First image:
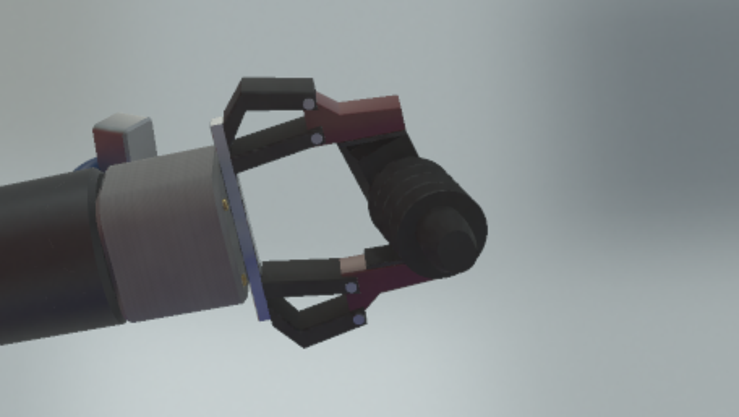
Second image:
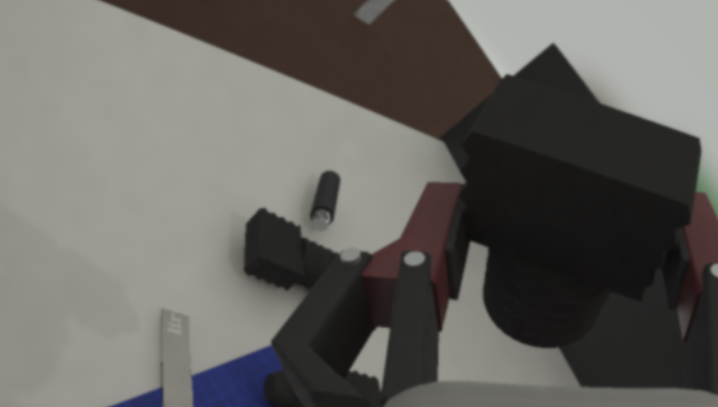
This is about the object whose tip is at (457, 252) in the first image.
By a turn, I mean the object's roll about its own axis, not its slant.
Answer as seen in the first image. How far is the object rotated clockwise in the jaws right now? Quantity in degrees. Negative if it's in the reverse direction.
-15
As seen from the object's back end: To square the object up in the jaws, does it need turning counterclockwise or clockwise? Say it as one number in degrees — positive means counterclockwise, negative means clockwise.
+15
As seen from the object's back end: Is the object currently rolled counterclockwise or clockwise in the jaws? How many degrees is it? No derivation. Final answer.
clockwise, 15 degrees
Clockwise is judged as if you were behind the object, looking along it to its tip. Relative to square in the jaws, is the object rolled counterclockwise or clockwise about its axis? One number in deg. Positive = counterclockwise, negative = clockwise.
-15
